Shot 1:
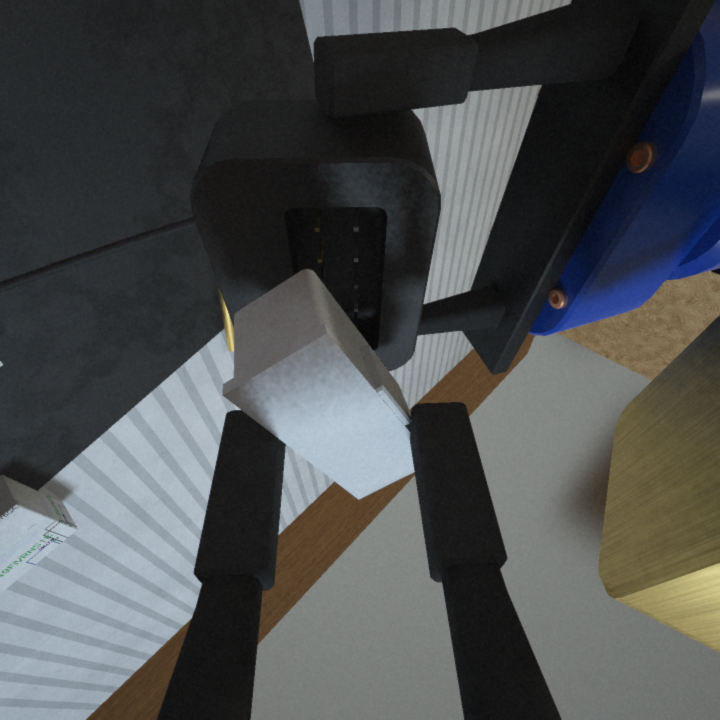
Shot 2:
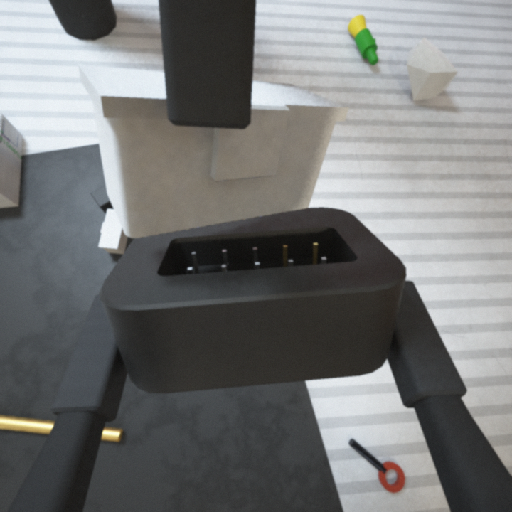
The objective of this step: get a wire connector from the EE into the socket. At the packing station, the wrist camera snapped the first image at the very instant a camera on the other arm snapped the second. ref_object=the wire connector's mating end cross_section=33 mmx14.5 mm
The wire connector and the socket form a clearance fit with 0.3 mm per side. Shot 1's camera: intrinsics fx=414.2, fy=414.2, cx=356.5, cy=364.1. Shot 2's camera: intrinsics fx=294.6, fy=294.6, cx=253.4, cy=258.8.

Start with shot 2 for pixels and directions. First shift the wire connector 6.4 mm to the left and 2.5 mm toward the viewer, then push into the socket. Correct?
No. That move goes the wrong way. Tilt the wire connector's rear end 11° to the left and 11° away from the viewer, pivoting on its leading end. Roll it 28° clockwise, as seen from its rear end. Move the wire connector 6.4 mm to the right and 2.5 mm toward the viewer. Then push it straight in.
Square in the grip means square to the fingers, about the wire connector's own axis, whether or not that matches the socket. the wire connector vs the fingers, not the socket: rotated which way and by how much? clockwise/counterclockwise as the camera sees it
counterclockwise, 29°
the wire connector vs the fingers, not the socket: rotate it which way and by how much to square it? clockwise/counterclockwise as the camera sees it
clockwise, 29°
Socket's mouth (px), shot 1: [339, 293]
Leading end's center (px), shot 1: [326, 356]
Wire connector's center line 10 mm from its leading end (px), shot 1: [336, 396]
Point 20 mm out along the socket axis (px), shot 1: [338, 389]
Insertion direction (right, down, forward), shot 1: [-0.02, -0.81, 0.59]
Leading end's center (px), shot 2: [215, 200]
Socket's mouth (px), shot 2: [255, 248]
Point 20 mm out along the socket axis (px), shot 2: [249, 131]
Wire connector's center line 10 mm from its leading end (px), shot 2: [221, 143]
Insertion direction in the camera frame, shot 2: [0.05, 0.88, 0.48]
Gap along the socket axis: 8.9 mm
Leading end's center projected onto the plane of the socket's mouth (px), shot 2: [221, 245]
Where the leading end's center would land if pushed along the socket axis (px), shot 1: [327, 318]
